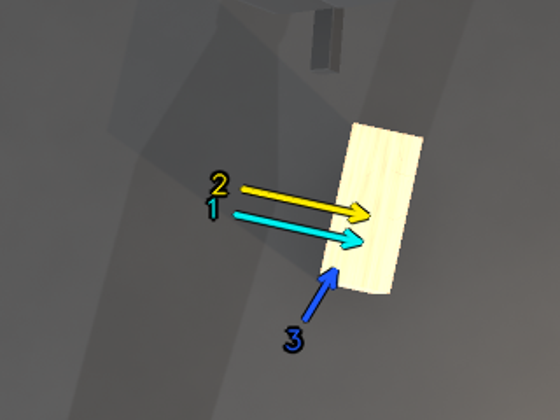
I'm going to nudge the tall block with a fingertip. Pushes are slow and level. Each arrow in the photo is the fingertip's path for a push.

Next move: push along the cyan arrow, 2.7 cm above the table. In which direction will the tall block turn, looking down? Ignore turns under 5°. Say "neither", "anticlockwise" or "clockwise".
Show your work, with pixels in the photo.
The push goes from [236, 214] to [359, 241].
In the photo, it goes mostly right.
The center of mass is at [365, 218]. Projected to the push's height, it's at [362, 222].
The push's line passes below the center of mass.
Pushing right, below the center of mass, turns it counterclockwise.
Answer: anticlockwise
